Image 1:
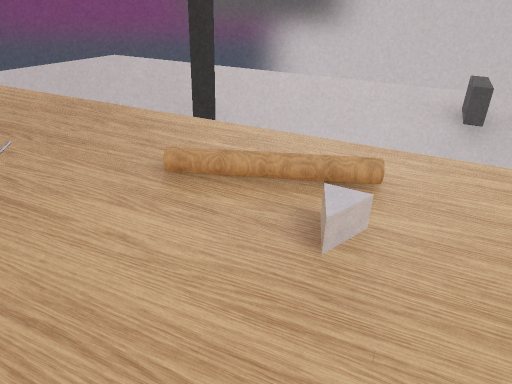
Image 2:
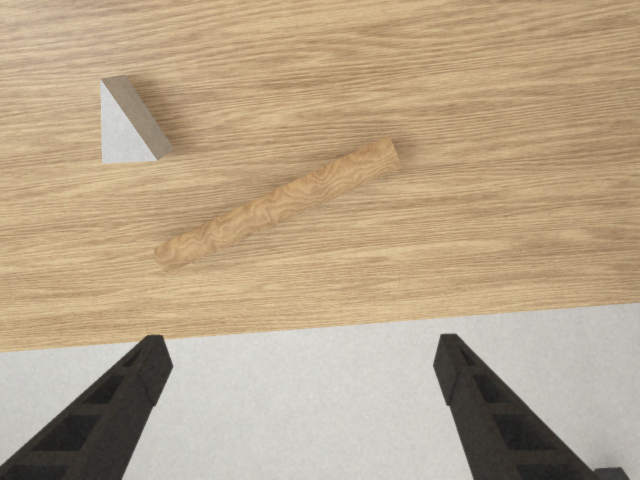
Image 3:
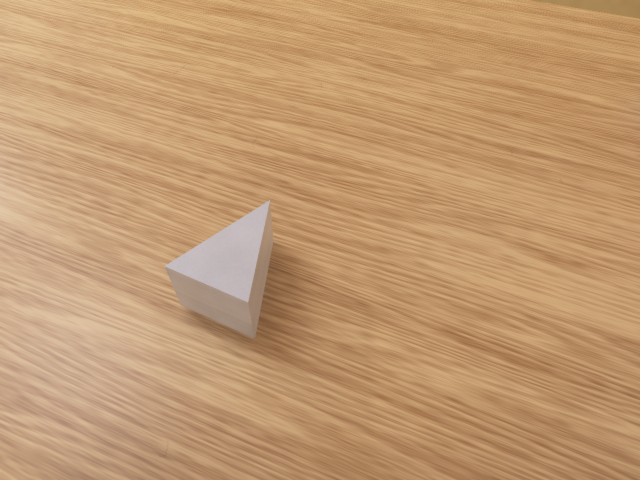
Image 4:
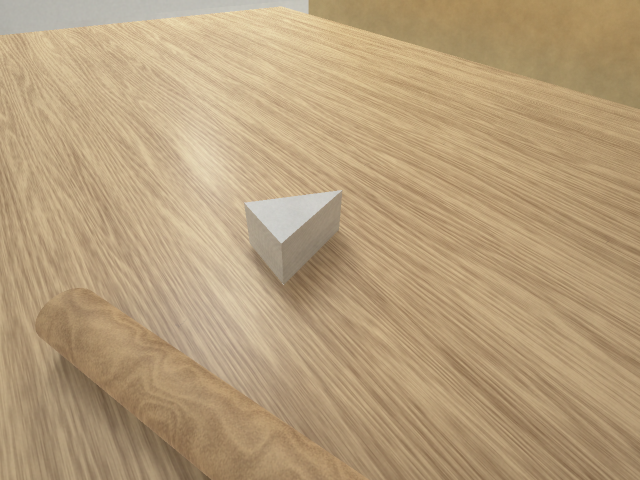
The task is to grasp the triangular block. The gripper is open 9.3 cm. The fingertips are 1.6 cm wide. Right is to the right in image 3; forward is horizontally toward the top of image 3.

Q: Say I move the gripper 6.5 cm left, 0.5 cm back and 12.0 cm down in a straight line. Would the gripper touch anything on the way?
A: No.
